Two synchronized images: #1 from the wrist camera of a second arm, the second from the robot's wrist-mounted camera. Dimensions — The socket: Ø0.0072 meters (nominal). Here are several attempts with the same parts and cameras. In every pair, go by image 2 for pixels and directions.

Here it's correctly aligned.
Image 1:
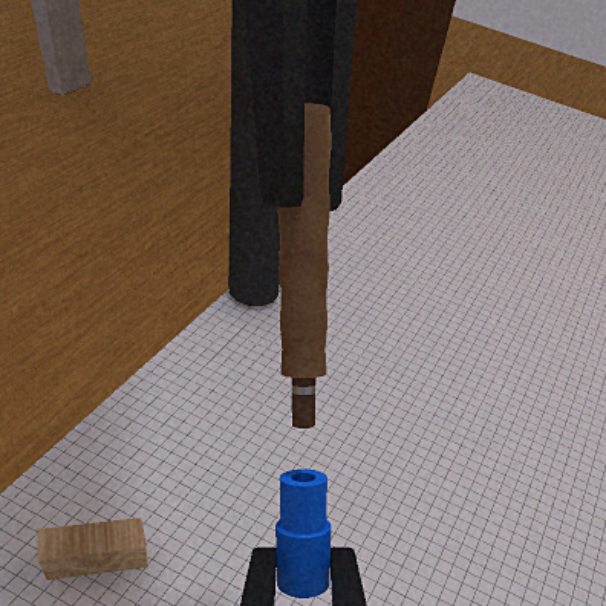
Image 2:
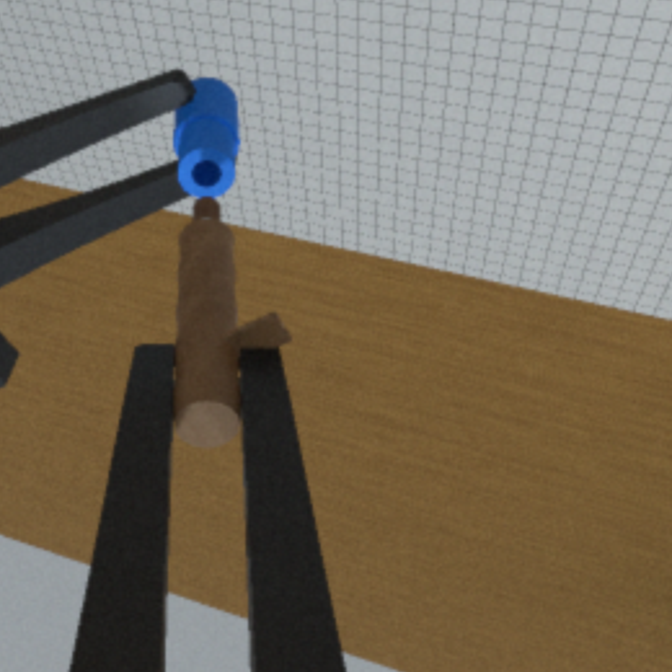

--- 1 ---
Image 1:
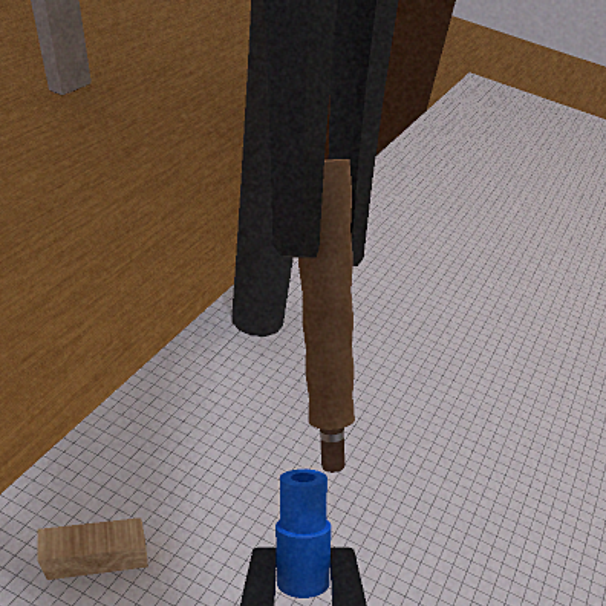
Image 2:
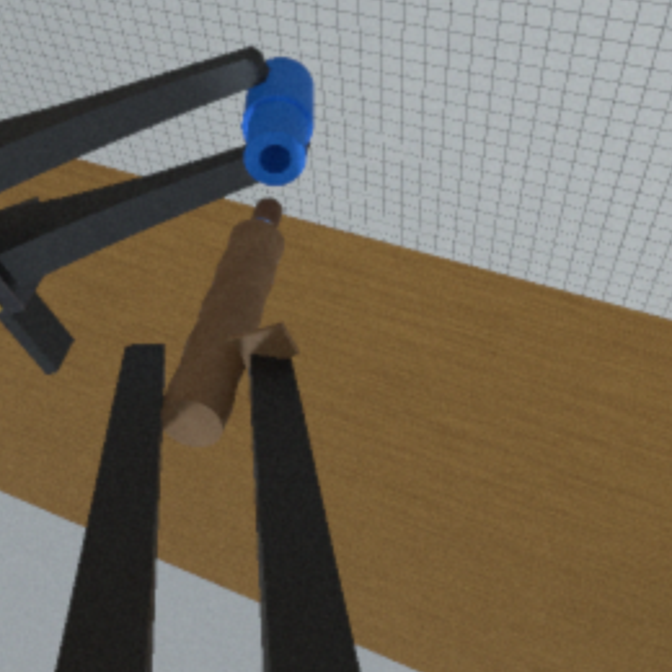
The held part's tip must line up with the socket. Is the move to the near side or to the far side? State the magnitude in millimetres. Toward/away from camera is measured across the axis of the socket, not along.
near side, 9.8 mm
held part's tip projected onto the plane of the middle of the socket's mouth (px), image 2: (270, 197)

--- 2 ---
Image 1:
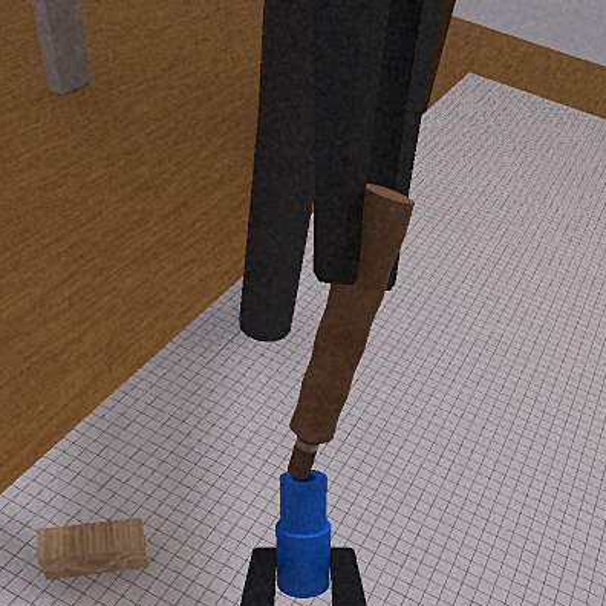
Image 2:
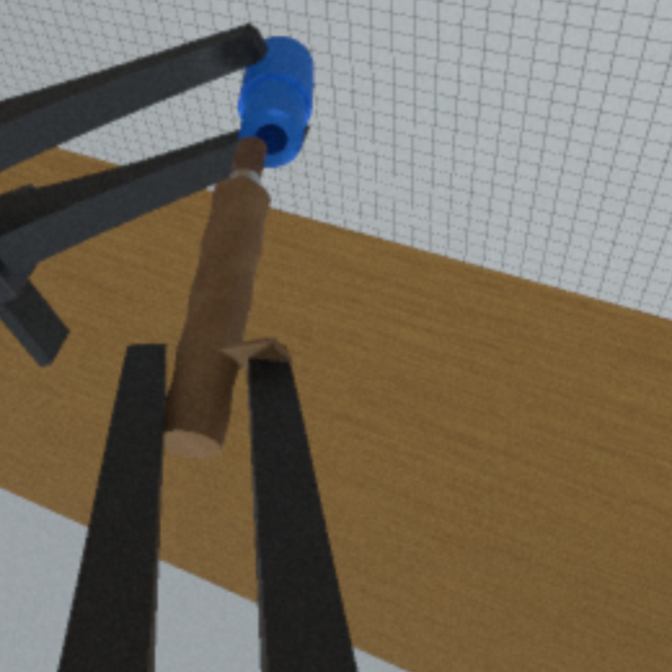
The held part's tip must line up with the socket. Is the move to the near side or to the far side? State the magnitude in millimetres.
near side, 0.7 mm
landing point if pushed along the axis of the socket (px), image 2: (253, 139)

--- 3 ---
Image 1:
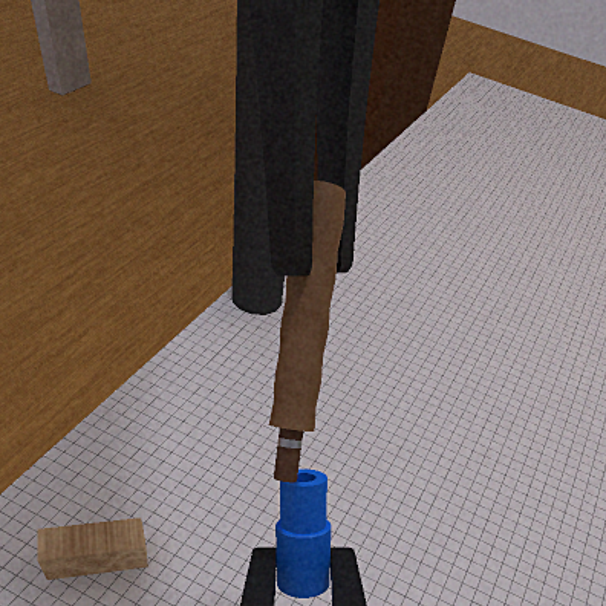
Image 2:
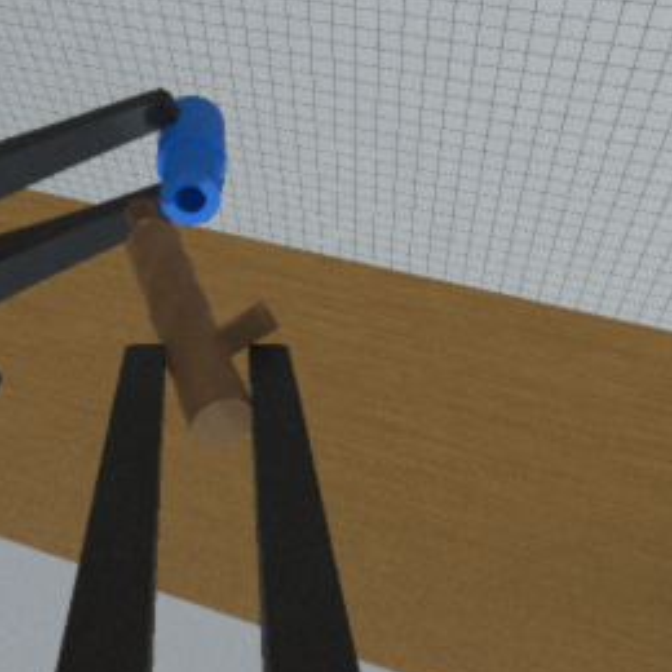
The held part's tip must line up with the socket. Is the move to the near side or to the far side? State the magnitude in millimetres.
near side, 1.6 mm
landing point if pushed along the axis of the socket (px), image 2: (140, 202)

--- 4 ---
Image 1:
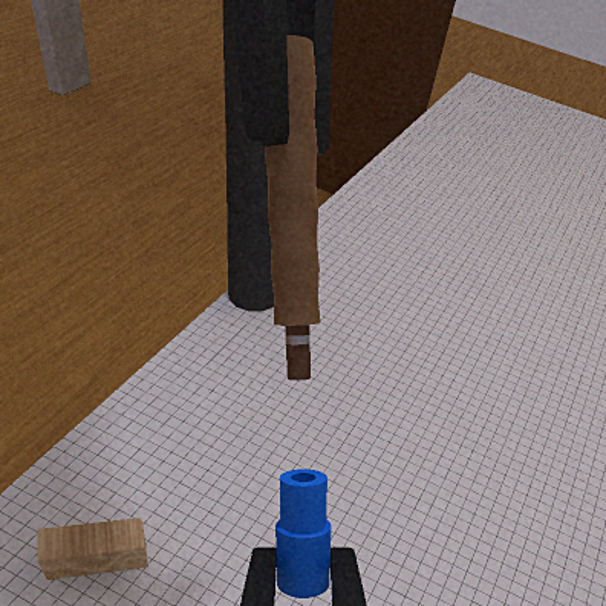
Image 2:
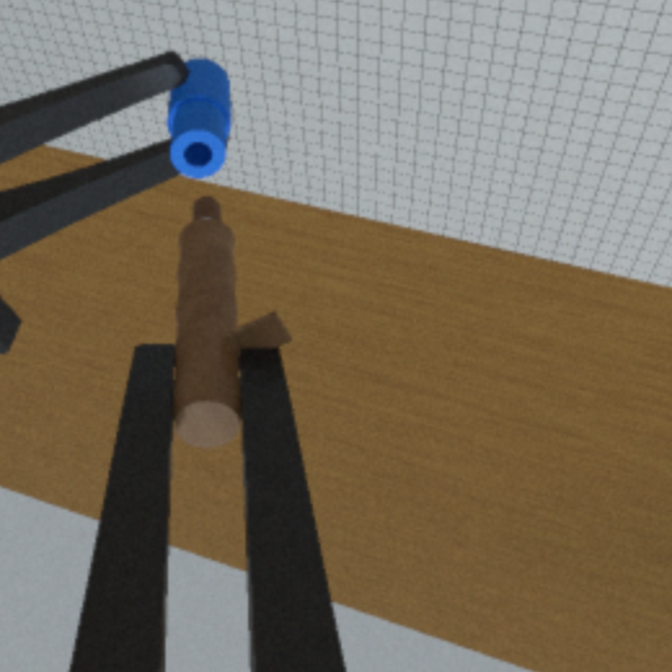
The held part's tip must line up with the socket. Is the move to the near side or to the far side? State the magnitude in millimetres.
far side, 2.7 mm
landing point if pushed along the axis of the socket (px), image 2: (207, 145)
